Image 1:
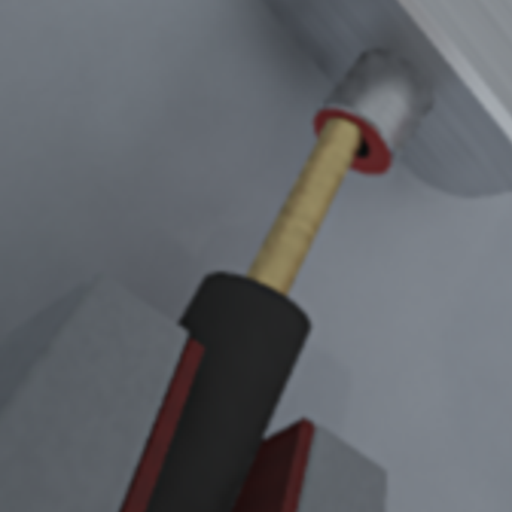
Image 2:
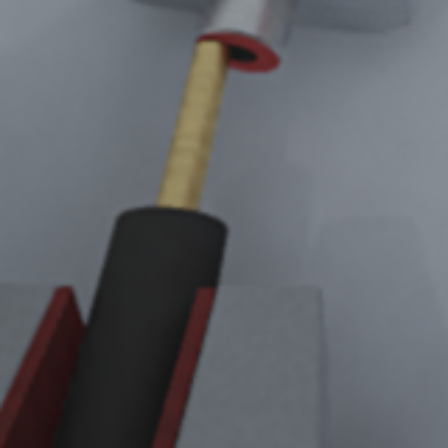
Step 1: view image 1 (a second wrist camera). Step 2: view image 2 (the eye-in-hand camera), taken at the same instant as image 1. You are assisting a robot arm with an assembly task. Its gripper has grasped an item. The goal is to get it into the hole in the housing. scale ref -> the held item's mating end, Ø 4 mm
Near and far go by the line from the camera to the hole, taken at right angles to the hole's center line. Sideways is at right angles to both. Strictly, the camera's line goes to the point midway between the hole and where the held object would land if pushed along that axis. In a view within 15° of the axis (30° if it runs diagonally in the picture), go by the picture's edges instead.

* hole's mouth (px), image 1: (352, 142)
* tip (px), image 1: (346, 126)
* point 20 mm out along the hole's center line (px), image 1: (221, 323)
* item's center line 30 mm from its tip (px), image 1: (173, 470)
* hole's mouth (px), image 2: (238, 53)
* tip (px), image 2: (214, 46)
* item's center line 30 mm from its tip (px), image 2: (135, 389)
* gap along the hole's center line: 0.0004 m
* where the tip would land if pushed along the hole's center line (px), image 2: (215, 43)
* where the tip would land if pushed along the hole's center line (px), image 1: (348, 124)
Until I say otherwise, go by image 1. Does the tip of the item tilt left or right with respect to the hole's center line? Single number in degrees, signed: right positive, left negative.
-9
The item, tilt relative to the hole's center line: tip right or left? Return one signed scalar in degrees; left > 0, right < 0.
9
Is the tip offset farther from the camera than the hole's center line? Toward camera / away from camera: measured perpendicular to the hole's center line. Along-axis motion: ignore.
no
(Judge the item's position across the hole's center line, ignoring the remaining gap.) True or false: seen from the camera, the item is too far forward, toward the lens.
True
